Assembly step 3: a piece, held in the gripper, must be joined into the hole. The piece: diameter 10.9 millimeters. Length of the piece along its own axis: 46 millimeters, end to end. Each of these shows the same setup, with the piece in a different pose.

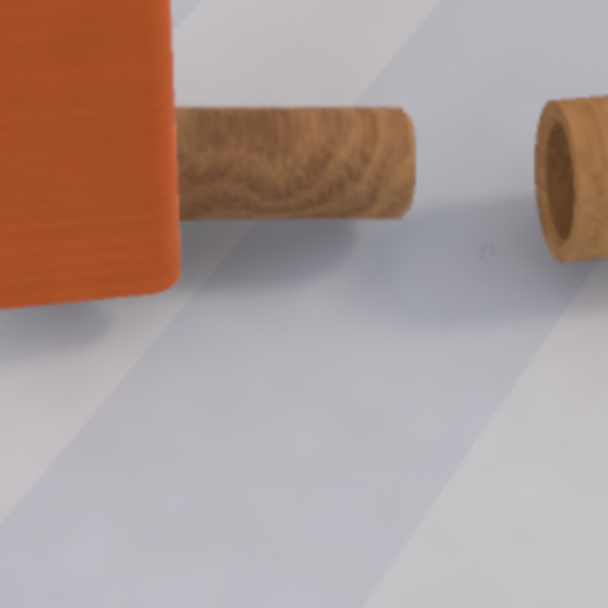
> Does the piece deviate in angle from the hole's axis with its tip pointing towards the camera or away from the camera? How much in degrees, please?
towards, 1°
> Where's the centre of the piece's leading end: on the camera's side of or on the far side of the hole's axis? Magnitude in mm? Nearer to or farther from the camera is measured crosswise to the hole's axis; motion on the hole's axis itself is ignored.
far side, 3.1 mm
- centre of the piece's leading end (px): (408, 163)
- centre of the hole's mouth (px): (555, 182)
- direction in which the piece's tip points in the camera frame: [1.00, -0.02, 0.09]

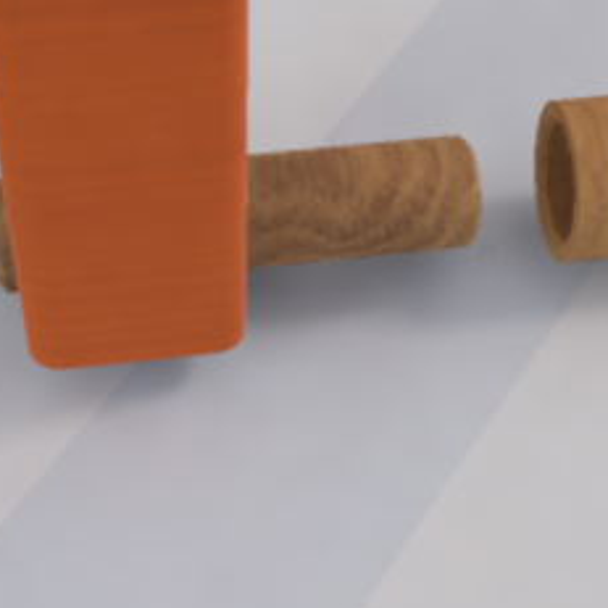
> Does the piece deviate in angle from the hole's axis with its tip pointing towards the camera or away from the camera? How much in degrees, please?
0°
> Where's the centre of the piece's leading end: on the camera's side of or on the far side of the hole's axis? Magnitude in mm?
0.0 mm
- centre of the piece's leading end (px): (469, 190)
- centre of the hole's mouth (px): (555, 182)
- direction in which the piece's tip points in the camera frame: [0.99, -0.11, 0.10]

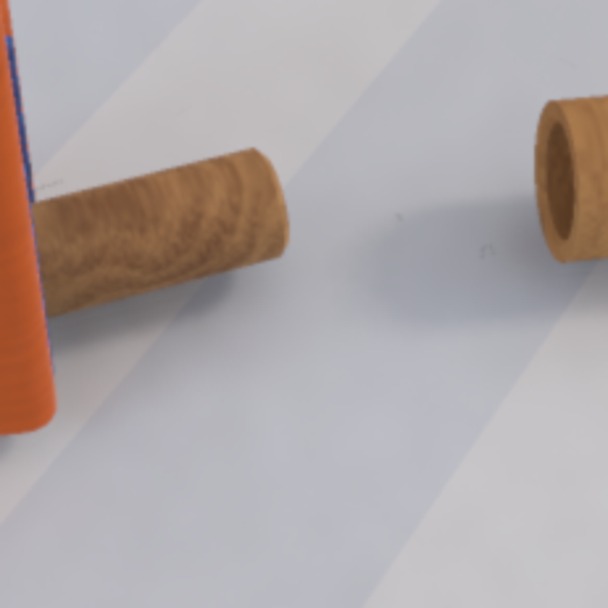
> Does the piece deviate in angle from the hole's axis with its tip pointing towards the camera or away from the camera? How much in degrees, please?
away, 7°
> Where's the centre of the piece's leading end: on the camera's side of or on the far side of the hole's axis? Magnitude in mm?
far side, 1.4 mm
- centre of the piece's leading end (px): (273, 201)
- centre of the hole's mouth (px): (555, 182)
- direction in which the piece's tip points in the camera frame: [0.94, -0.28, 0.19]

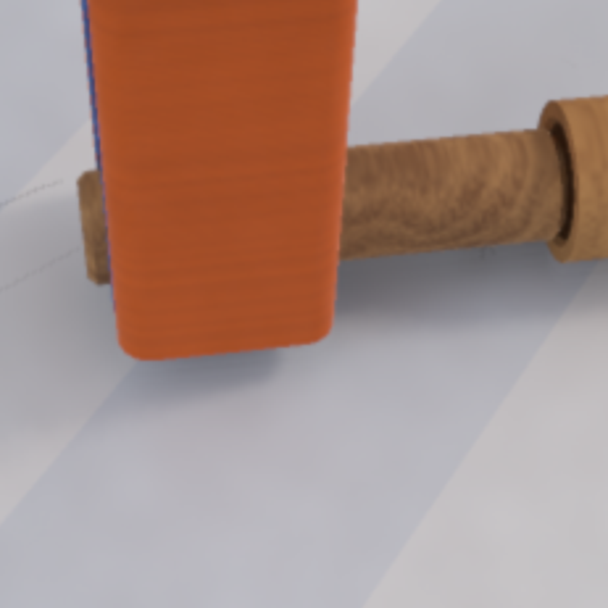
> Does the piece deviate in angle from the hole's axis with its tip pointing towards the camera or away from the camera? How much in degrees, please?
0°
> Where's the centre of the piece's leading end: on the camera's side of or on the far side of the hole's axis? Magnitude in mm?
far side, 0.2 mm
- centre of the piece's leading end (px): (554, 183)
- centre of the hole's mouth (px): (555, 182)
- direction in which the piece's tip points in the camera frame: [0.99, -0.11, 0.10]

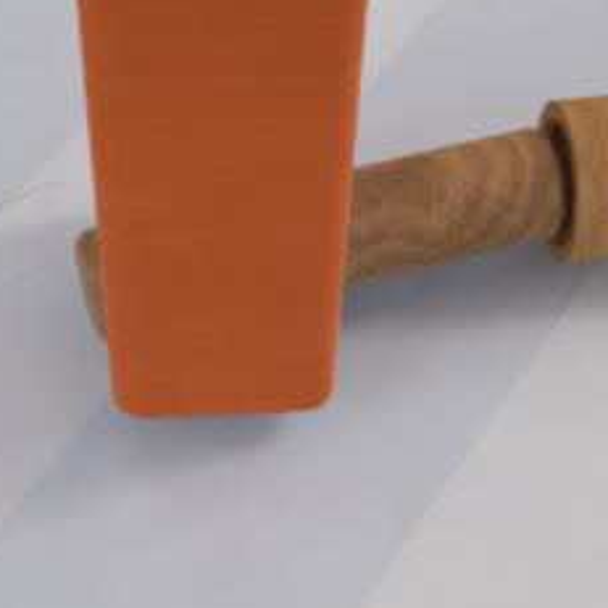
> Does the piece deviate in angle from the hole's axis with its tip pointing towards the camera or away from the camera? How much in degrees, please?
away, 6°
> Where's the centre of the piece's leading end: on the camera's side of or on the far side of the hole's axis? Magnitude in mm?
far side, 0.2 mm
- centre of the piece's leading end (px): (546, 181)
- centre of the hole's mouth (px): (555, 182)
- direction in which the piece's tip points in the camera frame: [0.95, -0.25, 0.18]

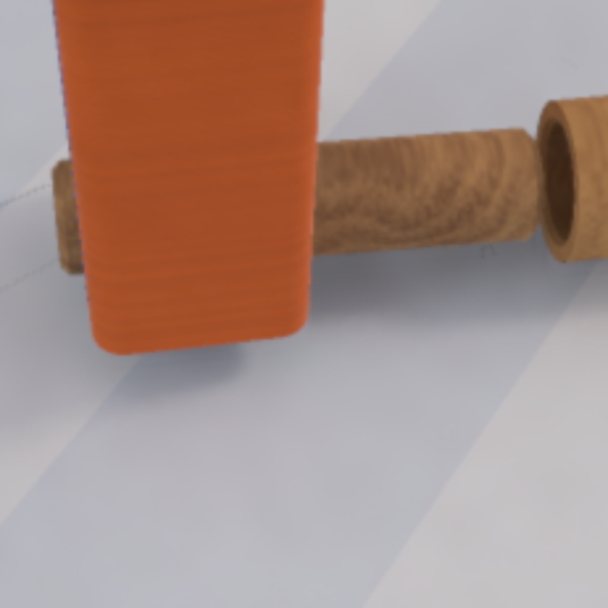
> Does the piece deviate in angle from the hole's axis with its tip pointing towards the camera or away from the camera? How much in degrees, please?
0°
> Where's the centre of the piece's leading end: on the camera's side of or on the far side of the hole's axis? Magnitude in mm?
camera's side, 0.1 mm
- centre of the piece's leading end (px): (531, 183)
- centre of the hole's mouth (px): (555, 182)
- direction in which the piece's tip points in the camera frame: [0.99, -0.09, 0.10]

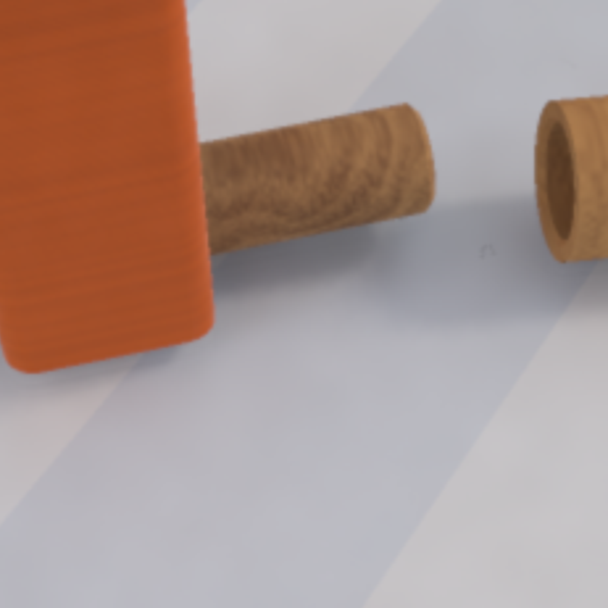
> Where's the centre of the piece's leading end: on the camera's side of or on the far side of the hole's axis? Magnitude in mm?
far side, 3.3 mm
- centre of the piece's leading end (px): (422, 156)
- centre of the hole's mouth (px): (555, 182)
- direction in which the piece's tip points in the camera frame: [0.97, -0.21, 0.09]

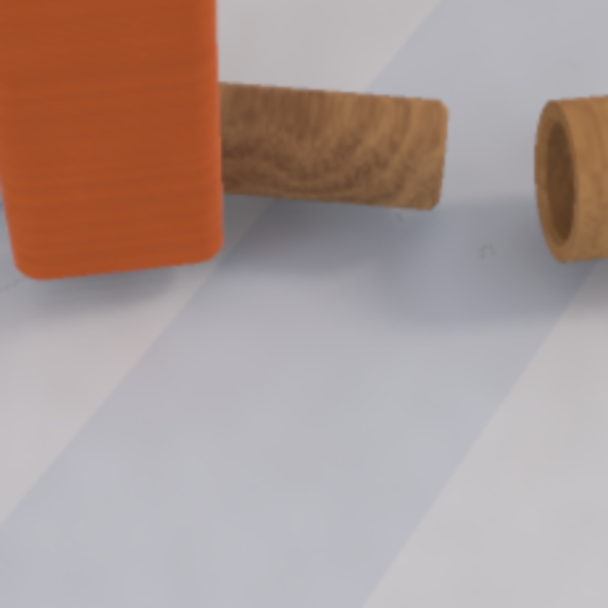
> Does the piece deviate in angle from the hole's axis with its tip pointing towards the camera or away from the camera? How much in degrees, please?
towards, 10°
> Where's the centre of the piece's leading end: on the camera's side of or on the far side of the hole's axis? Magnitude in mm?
far side, 3.6 mm
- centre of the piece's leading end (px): (443, 156)
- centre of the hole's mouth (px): (555, 182)
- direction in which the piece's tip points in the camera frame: [1.00, 0.09, -0.03]
